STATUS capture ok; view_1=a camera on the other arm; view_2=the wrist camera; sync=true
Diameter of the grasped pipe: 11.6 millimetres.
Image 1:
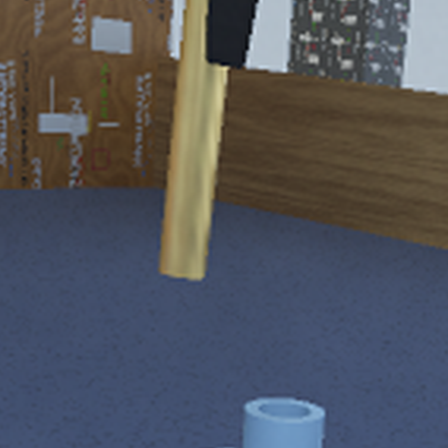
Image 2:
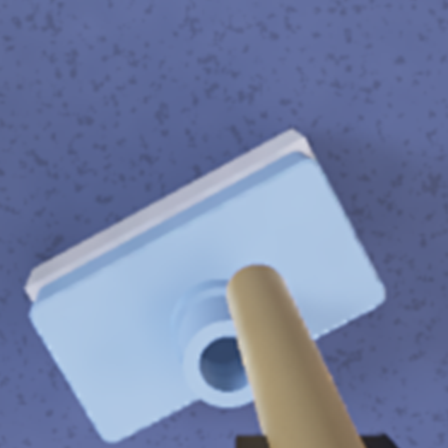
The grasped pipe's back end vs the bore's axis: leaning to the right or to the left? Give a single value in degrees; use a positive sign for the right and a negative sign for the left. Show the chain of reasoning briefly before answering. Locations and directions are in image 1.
Tip at [181, 273]
50 mm back along its center line: [203, 69]
If it were straight, that would be at [192, 67]
The difference has a component of 11.0 px to the right
At about 4.29 px/mm, that's 11.0 / 4.29 = 2.6 mm
Its back end leans asin(2.6 / 50) = 3° that way, so its tip points to the left
Answer: 3
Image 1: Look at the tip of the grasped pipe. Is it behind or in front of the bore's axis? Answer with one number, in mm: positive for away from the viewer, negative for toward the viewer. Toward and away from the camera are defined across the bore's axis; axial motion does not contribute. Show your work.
Image 1: tip at [181, 273], bore at [285, 409]
Image 2: tip at [256, 292], bore at [228, 364]
Let g be the gap along the axis, d the offset away from image 1's camera, and s the offset to the right in image 1
s ≈ -28.7 mm
In image 1 it looks 32.3 mm out along the axis: 0.96 g + 0.29 d + 0.01 s = 32.3
In image 2 it looks 8.7 mm across the axis (right is positive): 0.92 d - 0.39 s = 8.7
Solving: g = 34.8 mm, d = -2.7 mm
Answer: -2.7
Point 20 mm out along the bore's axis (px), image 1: [290, 337]
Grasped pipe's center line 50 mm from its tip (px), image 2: [306, 427]
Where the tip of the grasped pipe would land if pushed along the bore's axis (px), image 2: [236, 245]
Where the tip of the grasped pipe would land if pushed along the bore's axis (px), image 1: [175, 405]
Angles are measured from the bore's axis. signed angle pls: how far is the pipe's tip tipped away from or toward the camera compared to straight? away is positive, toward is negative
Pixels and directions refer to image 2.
-3°
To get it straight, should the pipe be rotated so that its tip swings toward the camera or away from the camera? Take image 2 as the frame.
Away from the camera
